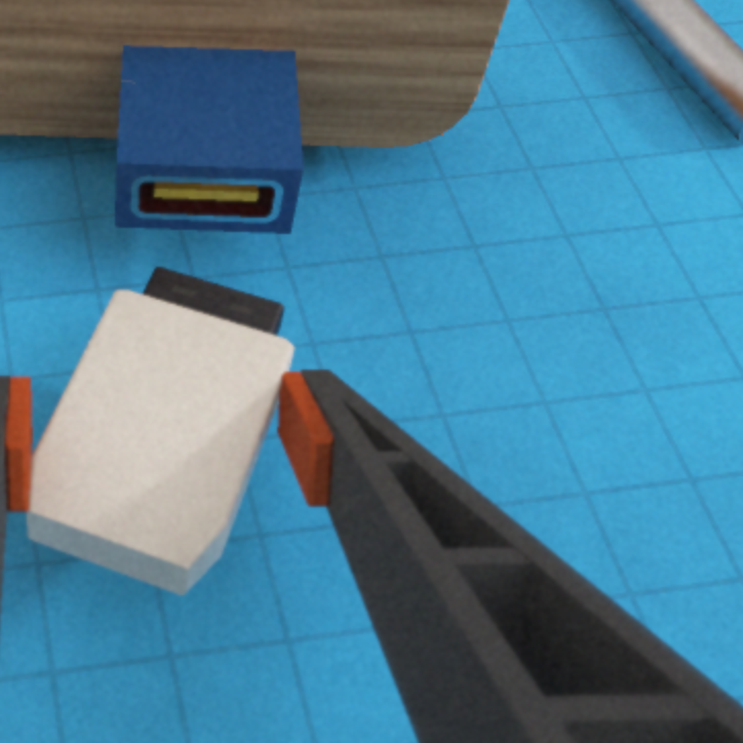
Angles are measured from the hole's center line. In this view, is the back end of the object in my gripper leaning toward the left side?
Yes
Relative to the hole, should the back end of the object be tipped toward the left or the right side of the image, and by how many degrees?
Toward the right side, 19 degrees
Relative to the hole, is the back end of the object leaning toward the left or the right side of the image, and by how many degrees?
Toward the left side, 19 degrees
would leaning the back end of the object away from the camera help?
yes
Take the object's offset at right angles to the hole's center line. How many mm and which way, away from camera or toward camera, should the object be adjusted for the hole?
2 mm toward the camera.
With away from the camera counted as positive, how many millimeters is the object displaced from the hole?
2 mm
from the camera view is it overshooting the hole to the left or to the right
to the right
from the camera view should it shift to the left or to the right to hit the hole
to the left
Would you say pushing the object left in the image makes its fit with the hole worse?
No
